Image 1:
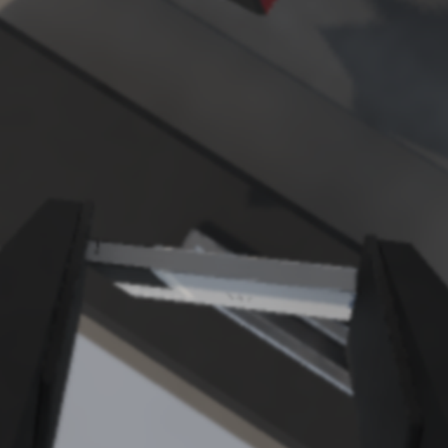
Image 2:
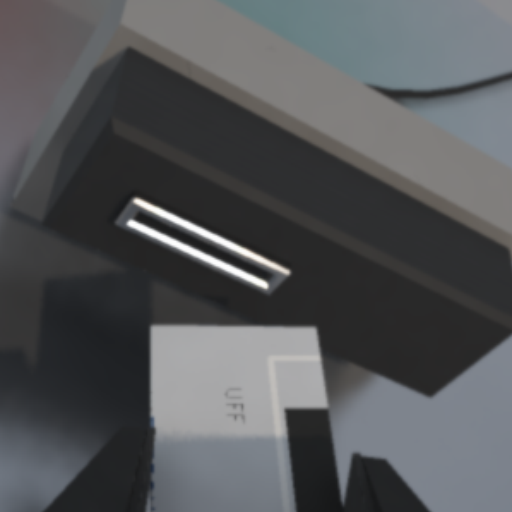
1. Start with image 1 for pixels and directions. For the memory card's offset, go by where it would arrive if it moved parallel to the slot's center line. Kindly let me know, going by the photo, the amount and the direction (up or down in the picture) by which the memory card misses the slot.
Up, 1.7 mm
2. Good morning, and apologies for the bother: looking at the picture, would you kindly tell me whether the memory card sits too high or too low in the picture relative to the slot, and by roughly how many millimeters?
Too high, by 1.7 mm
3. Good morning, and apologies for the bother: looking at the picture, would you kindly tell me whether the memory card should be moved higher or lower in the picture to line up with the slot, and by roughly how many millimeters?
Lower, by 1.7 mm
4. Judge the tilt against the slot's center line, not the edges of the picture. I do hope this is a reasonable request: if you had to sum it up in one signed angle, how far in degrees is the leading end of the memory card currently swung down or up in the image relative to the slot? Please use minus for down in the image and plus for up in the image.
-4°
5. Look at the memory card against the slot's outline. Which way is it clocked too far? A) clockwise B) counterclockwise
B
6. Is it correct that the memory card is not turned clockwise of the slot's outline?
Yes
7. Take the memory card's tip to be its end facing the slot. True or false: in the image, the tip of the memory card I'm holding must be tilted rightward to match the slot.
False
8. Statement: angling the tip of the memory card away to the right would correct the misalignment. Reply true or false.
false
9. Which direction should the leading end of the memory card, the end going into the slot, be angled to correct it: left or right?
left
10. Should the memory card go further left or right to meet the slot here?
right
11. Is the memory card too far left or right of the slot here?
left
